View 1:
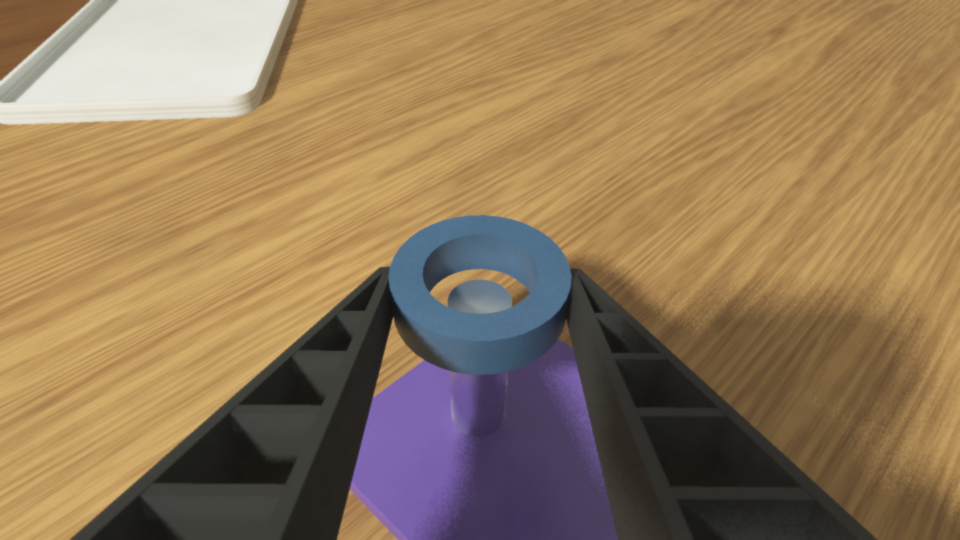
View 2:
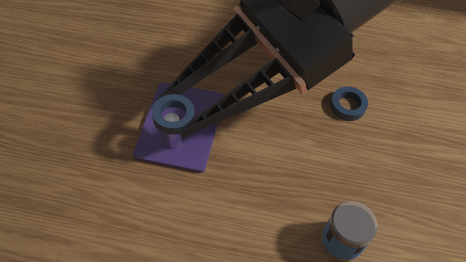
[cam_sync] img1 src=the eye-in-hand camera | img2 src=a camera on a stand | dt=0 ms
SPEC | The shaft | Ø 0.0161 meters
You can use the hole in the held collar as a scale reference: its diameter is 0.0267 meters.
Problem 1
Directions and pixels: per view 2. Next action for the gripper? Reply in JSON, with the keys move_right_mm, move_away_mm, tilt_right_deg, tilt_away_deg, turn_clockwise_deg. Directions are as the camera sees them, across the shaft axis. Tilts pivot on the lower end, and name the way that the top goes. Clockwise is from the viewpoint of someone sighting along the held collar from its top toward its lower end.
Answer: {"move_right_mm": -2.5, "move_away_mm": -1.1, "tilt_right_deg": -2, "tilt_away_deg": -1, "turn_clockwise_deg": 0}
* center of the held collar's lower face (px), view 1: x=479, y=306
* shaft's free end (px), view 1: x=479, y=301
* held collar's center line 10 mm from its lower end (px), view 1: x=480, y=276
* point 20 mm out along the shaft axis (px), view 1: x=480, y=237
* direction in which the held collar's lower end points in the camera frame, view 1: [-0.01, 0.73, 0.68]
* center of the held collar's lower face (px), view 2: x=173, y=117
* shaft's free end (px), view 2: x=171, y=119
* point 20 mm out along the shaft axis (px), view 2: x=169, y=107
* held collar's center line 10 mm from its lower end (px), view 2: x=173, y=111
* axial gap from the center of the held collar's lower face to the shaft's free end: 1 mm
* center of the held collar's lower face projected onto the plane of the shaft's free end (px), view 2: x=173, y=118
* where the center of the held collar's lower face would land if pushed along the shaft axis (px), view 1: x=479, y=308

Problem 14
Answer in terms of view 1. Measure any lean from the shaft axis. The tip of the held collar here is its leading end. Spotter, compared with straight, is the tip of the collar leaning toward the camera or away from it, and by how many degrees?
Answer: Away from the camera, 2°

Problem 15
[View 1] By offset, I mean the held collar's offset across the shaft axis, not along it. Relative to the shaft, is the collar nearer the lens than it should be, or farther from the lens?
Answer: Nearer

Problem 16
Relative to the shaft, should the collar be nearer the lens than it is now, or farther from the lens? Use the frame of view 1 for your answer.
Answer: Farther
